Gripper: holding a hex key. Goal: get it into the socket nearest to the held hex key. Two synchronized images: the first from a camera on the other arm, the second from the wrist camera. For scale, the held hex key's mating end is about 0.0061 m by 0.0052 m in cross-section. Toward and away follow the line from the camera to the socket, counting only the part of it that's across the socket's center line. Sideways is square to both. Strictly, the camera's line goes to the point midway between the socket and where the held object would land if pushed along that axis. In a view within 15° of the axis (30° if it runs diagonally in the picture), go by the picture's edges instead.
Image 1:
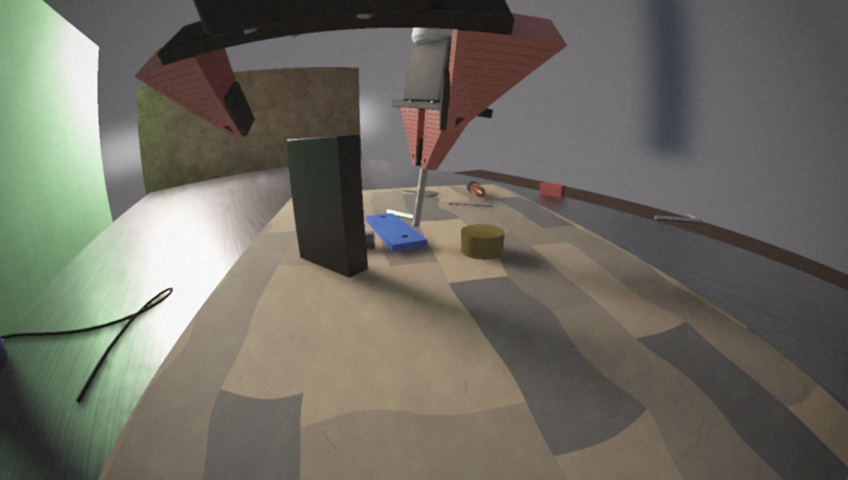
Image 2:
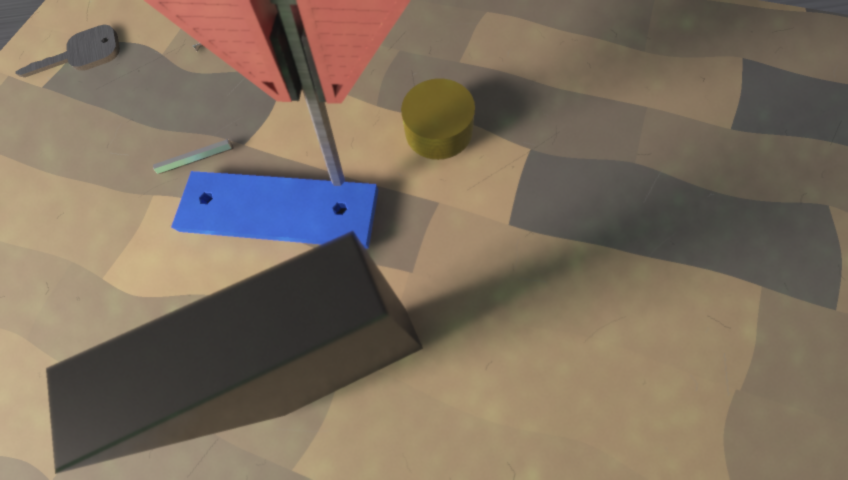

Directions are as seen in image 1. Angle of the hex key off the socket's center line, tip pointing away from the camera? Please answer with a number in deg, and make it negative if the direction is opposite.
2
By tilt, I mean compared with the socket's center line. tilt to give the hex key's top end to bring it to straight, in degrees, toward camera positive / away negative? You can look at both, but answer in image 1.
-2°
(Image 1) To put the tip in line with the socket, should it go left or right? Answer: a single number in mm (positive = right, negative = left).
-9
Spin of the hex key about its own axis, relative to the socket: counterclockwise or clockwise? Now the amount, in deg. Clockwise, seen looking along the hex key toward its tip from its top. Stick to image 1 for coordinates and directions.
6° counterclockwise
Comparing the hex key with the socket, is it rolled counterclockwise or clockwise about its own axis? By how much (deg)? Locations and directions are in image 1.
6° counterclockwise
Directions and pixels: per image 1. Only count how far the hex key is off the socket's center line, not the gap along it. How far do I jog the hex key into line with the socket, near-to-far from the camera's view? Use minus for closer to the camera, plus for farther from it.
-4 mm
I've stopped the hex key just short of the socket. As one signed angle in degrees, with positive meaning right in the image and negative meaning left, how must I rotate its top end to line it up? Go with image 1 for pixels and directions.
-9°
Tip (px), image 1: (415, 226)
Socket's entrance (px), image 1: (405, 236)
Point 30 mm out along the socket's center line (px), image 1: (404, 199)
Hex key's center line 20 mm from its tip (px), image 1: (419, 202)
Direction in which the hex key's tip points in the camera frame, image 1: [-0.15, 0.92, 0.36]
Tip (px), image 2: (338, 181)
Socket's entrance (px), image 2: (340, 208)
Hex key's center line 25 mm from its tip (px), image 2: (326, 141)
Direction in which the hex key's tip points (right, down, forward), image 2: [-0.03, 0.45, 0.89]
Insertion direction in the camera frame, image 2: [0.06, 0.34, 0.94]
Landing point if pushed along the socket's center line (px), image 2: (342, 189)
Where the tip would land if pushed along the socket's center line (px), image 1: (416, 234)
